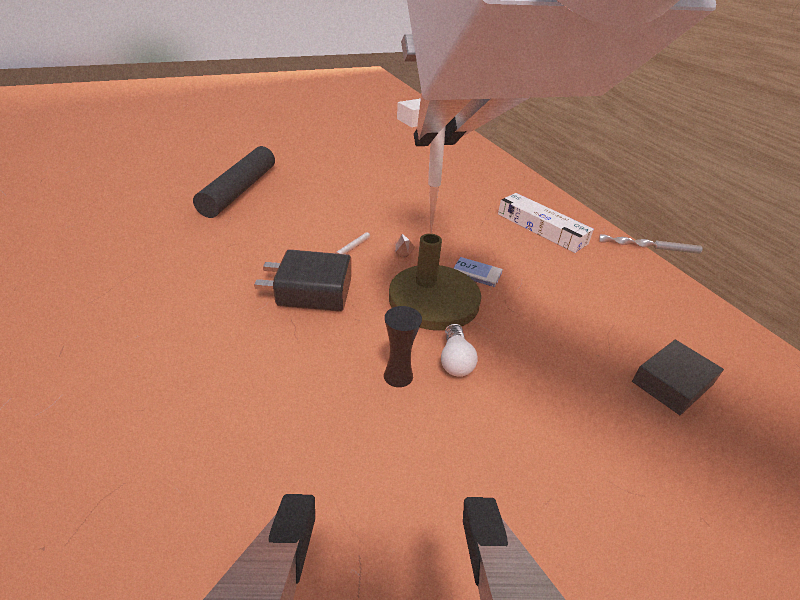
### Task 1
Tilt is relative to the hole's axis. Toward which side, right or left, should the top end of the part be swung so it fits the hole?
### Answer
right

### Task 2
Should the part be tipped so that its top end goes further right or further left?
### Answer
right

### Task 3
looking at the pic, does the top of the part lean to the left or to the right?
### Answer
left
